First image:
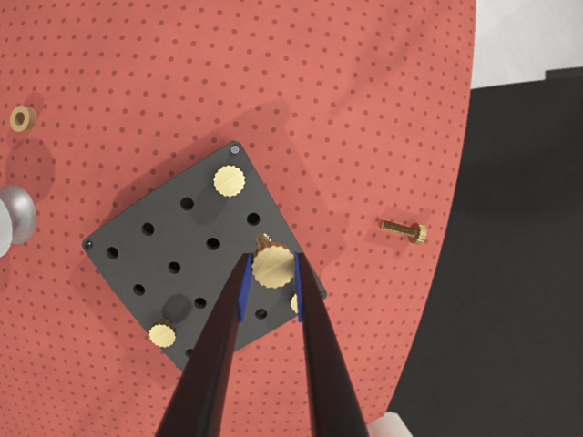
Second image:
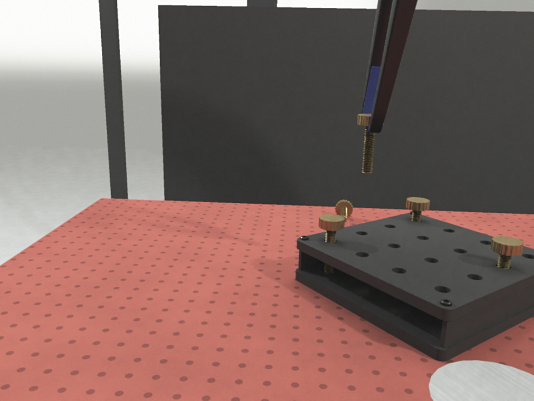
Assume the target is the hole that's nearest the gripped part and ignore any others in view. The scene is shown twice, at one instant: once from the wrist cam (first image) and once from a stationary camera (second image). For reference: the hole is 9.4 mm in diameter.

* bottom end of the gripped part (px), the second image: (367, 172)
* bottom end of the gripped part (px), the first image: (262, 239)
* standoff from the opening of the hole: 48.7 mm
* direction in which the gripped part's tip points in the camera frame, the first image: [-0.21, -0.23, 0.95]
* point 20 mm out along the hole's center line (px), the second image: (363, 208)
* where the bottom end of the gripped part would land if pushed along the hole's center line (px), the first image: (253, 220)
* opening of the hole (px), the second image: (361, 233)
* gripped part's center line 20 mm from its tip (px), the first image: (267, 250)
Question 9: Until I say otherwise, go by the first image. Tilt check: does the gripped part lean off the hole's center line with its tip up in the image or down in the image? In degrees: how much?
0 degrees
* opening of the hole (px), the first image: (253, 219)
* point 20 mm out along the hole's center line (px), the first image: (256, 226)
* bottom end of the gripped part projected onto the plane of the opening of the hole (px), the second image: (362, 233)
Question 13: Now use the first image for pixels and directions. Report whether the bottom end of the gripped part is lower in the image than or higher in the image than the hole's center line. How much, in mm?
0.6 mm lower
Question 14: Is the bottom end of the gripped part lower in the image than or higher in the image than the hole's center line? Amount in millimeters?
0.6 mm lower
